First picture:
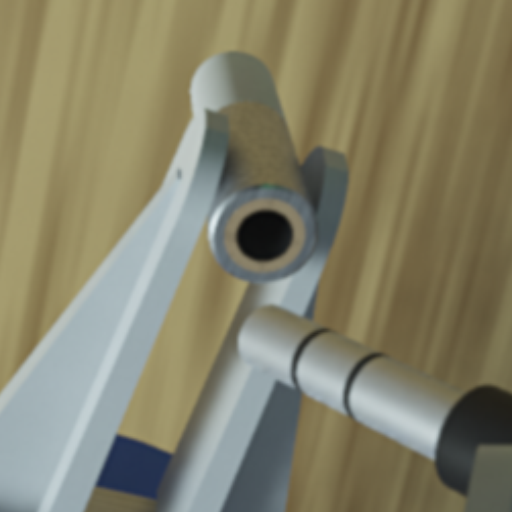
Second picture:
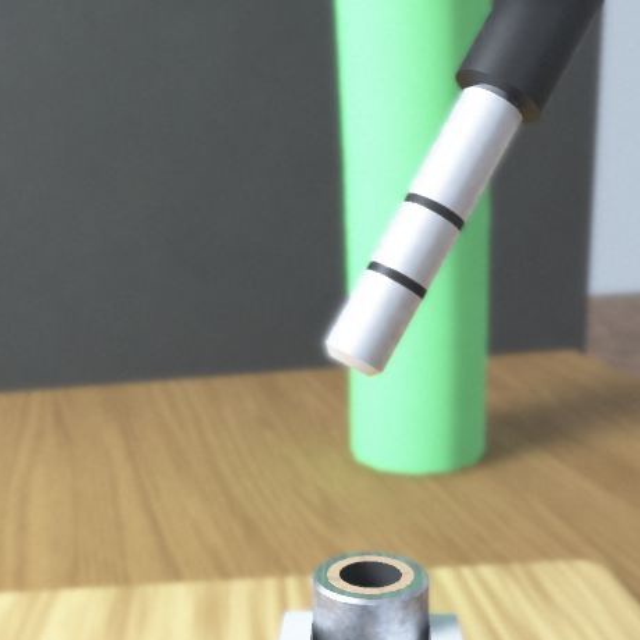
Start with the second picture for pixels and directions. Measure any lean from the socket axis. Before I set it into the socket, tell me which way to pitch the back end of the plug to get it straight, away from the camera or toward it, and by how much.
Toward the camera by 15°
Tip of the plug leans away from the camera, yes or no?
No
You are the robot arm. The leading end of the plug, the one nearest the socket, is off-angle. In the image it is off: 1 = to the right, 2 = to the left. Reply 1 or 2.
2
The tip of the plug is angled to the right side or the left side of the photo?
It is angled to the left side.
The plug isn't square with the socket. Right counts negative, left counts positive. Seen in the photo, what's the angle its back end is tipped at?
-29°
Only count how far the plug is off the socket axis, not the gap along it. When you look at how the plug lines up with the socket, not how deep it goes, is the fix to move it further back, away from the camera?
Yes
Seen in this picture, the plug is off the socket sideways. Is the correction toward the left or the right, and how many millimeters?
Toward the right, 2.1 mm
